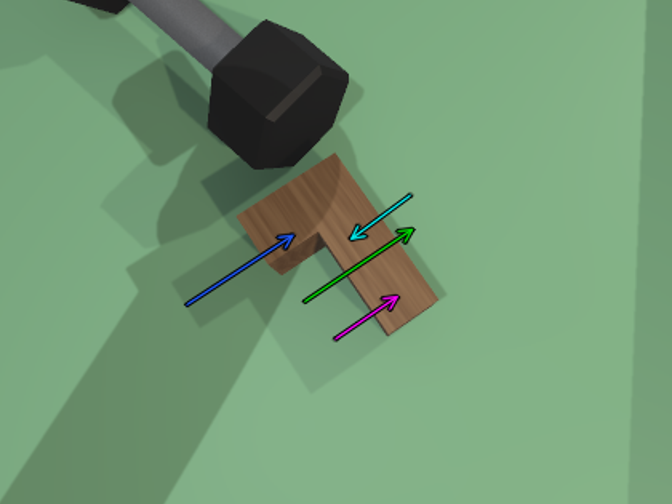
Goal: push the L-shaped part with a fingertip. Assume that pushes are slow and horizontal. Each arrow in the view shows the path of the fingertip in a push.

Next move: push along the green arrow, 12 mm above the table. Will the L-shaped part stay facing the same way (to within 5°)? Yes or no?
No
